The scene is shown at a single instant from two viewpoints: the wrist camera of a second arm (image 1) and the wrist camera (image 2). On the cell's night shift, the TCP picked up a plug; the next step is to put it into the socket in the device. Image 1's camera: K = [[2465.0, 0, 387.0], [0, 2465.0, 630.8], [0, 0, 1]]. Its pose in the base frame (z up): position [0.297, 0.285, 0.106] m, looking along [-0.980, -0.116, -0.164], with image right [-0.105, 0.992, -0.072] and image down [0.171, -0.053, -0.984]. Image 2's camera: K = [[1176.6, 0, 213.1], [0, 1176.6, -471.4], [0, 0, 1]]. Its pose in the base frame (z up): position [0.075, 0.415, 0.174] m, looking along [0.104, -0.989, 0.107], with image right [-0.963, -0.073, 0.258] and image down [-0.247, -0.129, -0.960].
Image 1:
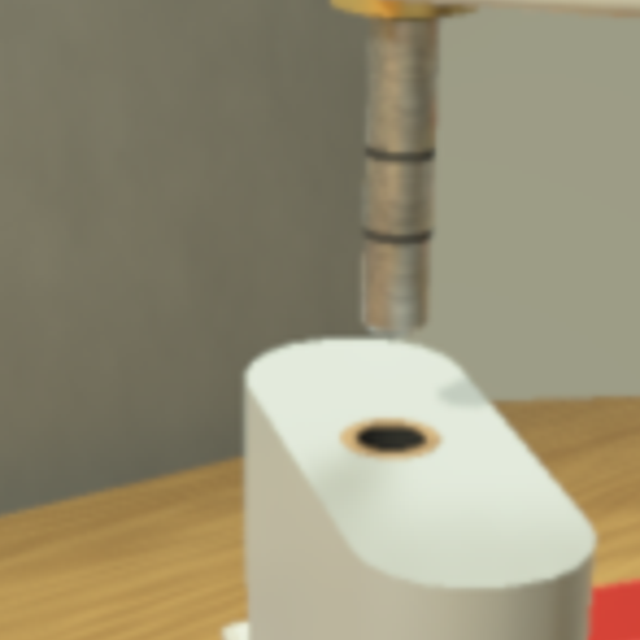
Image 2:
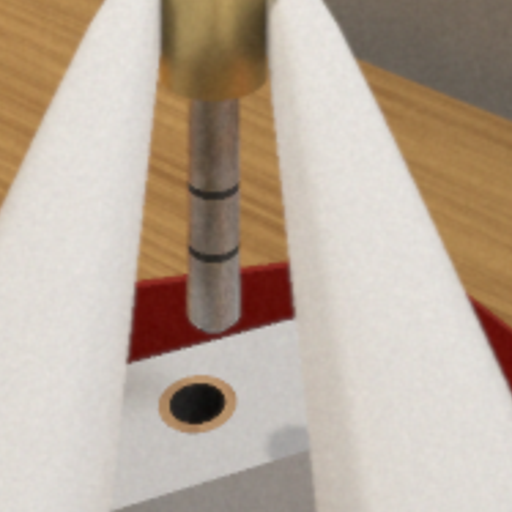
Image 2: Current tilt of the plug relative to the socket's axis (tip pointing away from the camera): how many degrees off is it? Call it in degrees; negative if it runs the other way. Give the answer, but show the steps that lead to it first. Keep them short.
If it were straight, the plug would be seen about 57° from end-on
It's seen about 56° from end-on
Its rear end leans 57 - 56 = 1° toward the camera, so its tip points away from the camera
So: 1

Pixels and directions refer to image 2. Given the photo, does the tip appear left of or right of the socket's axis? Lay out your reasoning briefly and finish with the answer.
Tip at (213, 320), socket at (197, 403)
Gap along the axis ≈ 9.9 mm
Pushed straight in, it lands at (218, 402)
Its miss has a component of 21.3 px right
Scale that way ≈ 8.21 px/mm
Offset = 21.3 / 8.21 = 2.6 mm
So: right

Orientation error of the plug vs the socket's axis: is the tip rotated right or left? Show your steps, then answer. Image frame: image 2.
Tip at (213, 320)
30 mm back along its center line: (213, 74)
If it were straight, that would be at (198, 74)
The difference has a component of 15.2 px right
At about 8.19 px/mm, that's 15.2 / 8.19 = 1.9 mm
Its rear end leans asin(1.9 / 30) = 4° that way, so its tip points left
So: left
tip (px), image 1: (394, 329)
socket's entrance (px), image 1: (390, 438)
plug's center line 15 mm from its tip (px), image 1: (399, 171)
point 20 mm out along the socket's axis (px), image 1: (396, 235)
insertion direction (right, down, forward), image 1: [-0.02, 0.88, 0.47]
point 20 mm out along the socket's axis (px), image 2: (187, 239)
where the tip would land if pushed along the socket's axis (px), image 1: (391, 427)

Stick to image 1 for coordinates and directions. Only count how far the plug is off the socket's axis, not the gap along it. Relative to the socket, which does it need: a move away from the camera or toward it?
toward

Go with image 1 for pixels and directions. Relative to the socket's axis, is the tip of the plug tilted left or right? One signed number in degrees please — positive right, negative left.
-1
